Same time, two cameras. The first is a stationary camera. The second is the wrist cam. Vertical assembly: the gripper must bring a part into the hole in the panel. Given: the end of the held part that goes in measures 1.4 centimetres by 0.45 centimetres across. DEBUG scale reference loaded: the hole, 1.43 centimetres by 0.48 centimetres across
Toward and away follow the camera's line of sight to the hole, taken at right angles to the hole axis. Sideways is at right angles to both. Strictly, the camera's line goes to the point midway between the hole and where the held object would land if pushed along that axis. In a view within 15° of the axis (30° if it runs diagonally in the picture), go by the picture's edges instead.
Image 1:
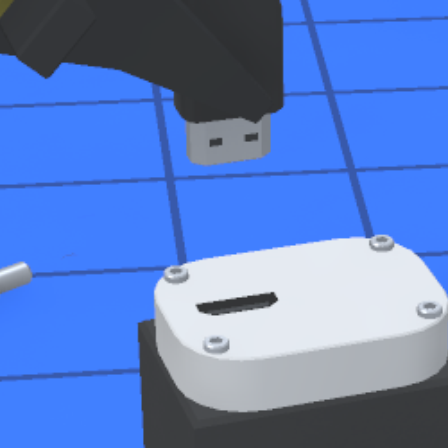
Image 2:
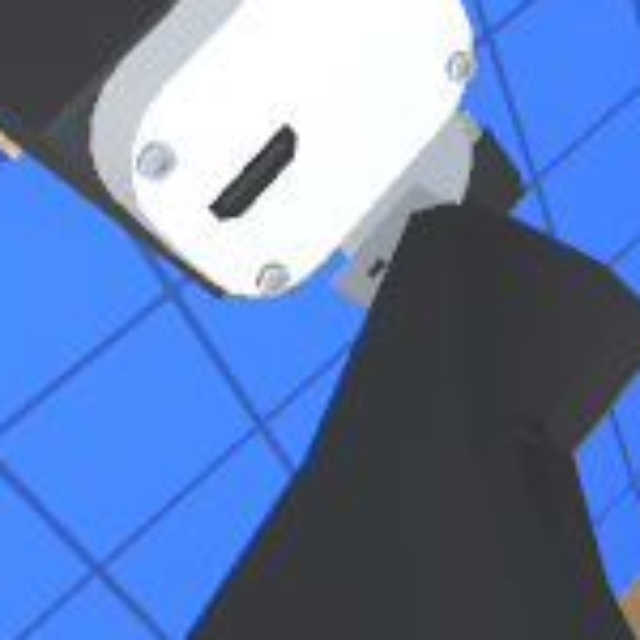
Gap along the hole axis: 27.0 mm
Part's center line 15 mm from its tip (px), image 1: (228, 75)
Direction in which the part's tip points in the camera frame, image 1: [-0.04, 0.82, 0.57]
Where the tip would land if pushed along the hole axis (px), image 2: (244, 159)
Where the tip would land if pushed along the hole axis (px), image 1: (234, 296)

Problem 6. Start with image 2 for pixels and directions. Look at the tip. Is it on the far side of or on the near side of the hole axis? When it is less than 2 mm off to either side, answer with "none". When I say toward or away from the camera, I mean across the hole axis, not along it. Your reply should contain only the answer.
Near side
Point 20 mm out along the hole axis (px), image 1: (235, 202)
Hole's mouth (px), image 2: (257, 175)

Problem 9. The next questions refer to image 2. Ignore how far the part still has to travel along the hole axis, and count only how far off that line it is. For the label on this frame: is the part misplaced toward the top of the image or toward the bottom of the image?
Top

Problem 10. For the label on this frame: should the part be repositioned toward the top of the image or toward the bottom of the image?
Bottom

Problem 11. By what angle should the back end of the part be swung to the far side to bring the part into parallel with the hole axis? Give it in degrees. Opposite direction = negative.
0
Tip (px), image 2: (380, 242)
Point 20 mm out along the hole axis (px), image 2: (354, 235)
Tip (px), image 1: (230, 157)
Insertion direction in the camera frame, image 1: [-0.04, 0.82, 0.57]
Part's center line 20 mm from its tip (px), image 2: (507, 319)
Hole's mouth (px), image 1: (238, 304)
